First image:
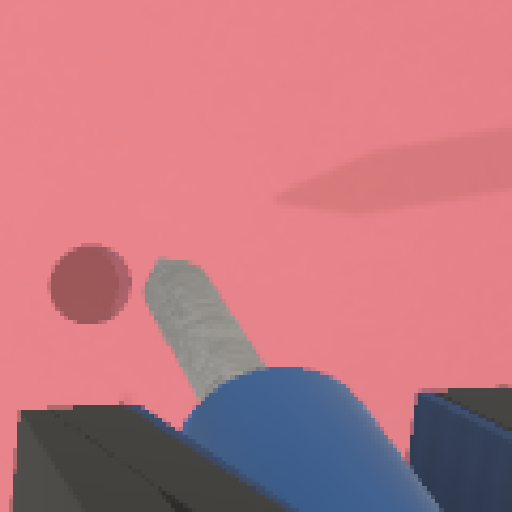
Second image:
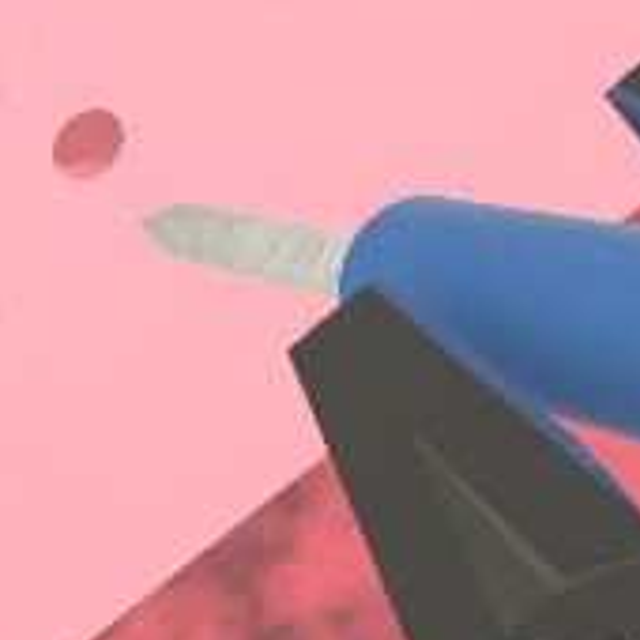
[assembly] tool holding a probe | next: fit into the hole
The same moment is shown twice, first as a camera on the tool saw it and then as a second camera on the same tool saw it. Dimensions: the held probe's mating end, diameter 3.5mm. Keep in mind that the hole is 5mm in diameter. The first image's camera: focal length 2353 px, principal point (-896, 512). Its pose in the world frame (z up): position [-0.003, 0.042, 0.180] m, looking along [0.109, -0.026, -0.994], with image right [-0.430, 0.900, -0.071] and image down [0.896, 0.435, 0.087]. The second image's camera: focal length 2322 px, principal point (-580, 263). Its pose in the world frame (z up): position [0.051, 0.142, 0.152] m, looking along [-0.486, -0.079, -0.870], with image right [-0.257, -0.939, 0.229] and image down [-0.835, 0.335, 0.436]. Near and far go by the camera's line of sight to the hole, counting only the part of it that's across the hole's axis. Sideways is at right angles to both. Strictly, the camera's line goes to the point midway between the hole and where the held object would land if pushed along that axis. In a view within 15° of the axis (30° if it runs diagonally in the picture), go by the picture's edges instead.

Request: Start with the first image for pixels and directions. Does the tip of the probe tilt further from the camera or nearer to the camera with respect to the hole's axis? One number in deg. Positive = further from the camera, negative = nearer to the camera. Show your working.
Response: Tip at (160, 262)
30 mm back along its center line: (271, 448)
If it were straight, that would be at (403, 250)
The difference has a component of 113.1 px nearer to the camera
At about 22.11 px/mm, that's 113.1 / 22.11 = 5.1 mm
Its rear end leans asin(5.1 / 30) = 10° that way, so its tip points further from the camera
Final answer: 10
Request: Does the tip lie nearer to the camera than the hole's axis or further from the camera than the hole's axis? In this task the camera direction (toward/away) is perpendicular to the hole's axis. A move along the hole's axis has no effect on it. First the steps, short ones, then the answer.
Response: The first image: tip at (160, 262), hole at (90, 284)
The second image: tip at (143, 222), hole at (88, 145)
Let g be the gap along the axis, d the offset away from the first image's camera, and s the offset downward in the first image
s ≈ -1.2 mm
In the first image it looks 3.8 mm out along the axis: 0.32 g + 0.95 d + 0.01 s = 3.8
In the second image it looks 5.6 mm out along the axis: 0.61 g - 0.11 d - 0.79 s = 5.6
Solving: g = 7.9 mm, d = 1.4 mm
Final answer: further
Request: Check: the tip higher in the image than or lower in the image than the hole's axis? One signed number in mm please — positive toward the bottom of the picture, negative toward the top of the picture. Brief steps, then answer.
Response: Tip at (160, 262), hole at (90, 284)
Gap along the axis ≈ 7.9 mm
Pushed straight in, it lands at (112, 265)
Its miss has a component of 18.9 px toward the top of the picture
Scale that way ≈ 16.13 px/mm
Offset = 18.9 / 16.13 = 1.2 mm
Final answer: -1.2
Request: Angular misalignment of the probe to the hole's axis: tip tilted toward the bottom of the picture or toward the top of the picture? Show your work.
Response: Tip at (160, 262)
30 mm back along its center line: (271, 448)
If it were straight, that would be at (403, 250)
The difference has a component of 194.4 px toward the bottom of the picture
At about 21.37 px/mm, that's 194.4 / 21.37 = 9.1 mm
Its rear end leans asin(9.1 / 30) = 18° that way, so its tip points toward the top of the picture
Final answer: up
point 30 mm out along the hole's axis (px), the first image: (299, 279)
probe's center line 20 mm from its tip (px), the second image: (310, 259)
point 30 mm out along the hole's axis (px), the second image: (360, 367)
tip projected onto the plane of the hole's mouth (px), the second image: (82, 170)
